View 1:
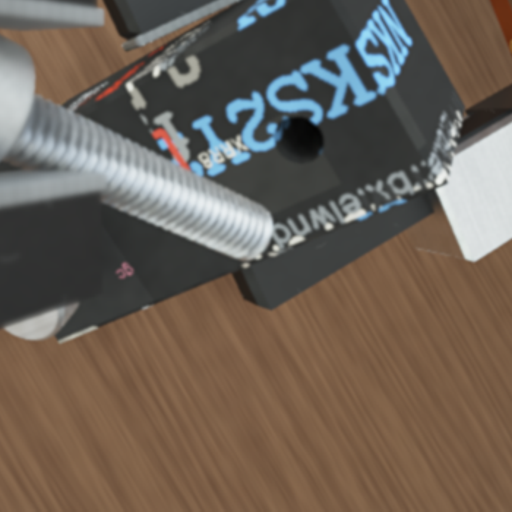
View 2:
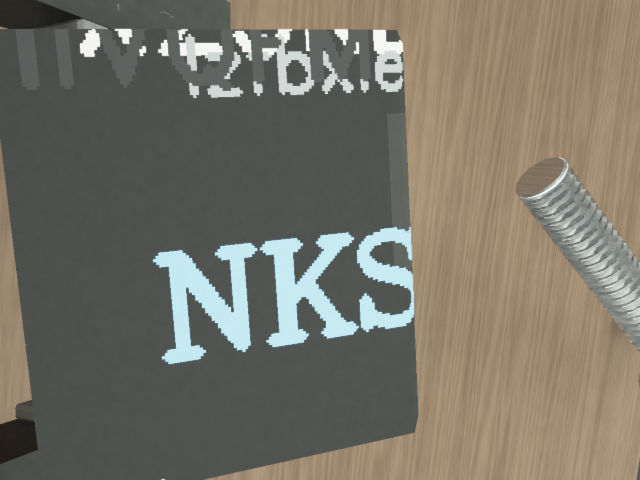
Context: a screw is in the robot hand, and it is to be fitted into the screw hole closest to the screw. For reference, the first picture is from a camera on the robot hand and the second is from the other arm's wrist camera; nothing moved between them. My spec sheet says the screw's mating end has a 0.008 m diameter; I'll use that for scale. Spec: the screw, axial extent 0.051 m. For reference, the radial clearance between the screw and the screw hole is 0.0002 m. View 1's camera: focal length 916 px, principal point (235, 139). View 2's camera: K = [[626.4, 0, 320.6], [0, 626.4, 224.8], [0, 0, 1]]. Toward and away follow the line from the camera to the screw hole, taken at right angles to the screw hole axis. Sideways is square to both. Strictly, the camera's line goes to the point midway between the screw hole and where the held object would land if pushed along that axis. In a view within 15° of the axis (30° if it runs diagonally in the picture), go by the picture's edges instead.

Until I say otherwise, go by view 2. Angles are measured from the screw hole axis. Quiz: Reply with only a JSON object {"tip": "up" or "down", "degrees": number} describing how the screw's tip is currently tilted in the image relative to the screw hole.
{"tip": "up", "degrees": 48.6}
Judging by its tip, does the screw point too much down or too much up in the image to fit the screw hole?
up
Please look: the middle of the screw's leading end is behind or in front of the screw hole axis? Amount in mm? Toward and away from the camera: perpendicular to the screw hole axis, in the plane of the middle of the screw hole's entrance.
behind, 0.4 mm
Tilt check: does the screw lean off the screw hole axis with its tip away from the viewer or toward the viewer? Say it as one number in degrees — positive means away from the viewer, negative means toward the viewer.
-9.3
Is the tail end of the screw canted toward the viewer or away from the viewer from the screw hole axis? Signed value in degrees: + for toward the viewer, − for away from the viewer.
-9.3
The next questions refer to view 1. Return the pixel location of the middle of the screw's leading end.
(250, 233)
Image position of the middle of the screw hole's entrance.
(298, 140)
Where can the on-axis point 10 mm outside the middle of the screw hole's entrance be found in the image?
(282, 166)
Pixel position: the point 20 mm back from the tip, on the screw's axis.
(148, 186)
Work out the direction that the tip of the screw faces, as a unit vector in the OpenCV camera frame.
[0.62, 0.35, 0.70]
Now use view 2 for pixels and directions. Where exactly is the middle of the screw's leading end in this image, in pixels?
(539, 175)
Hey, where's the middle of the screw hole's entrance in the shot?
(348, 204)
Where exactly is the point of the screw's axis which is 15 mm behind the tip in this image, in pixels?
(595, 250)
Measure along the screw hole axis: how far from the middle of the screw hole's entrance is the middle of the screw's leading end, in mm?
28.2 mm
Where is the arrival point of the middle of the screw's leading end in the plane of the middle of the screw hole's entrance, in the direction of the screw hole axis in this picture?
(346, 192)
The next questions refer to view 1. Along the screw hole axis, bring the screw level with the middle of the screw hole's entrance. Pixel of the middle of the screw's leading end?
(300, 148)
